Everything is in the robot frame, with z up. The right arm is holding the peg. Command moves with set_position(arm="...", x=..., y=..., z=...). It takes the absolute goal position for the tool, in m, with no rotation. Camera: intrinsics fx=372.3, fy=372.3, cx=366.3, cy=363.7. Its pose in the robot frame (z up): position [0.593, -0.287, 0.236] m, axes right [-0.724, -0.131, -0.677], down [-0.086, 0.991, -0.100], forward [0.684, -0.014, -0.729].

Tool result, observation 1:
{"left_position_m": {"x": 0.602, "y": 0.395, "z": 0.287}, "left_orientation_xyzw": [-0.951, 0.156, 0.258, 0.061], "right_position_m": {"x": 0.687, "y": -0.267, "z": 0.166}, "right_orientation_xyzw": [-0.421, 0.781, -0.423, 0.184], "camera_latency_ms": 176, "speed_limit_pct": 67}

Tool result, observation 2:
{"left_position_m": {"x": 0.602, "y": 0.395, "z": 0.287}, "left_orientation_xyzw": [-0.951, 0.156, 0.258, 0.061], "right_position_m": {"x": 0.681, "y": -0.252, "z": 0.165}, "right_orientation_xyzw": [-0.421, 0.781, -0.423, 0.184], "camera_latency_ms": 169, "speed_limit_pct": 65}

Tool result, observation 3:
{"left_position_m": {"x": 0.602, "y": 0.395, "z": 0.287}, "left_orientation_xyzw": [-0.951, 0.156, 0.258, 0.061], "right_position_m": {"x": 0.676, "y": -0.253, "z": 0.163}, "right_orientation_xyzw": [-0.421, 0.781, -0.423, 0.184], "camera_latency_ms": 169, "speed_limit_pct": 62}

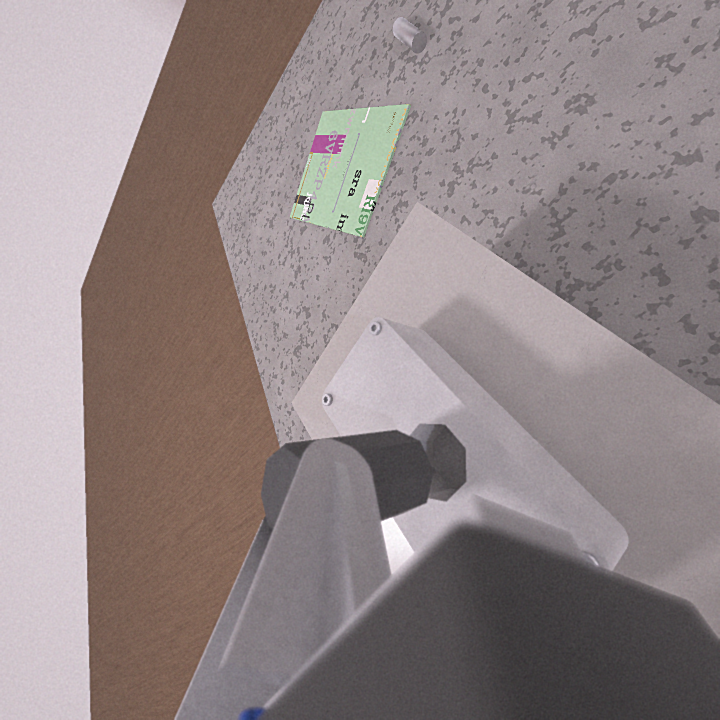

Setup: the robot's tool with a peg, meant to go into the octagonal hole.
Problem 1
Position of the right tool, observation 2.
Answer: {"x": 0.681, "y": -0.252, "z": 0.165}
